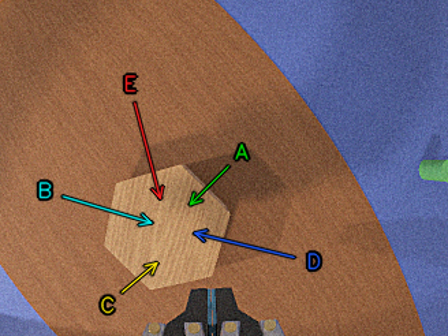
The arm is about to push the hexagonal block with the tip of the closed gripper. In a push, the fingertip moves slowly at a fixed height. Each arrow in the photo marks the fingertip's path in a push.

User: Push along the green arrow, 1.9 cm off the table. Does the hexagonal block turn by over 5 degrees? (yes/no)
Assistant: no
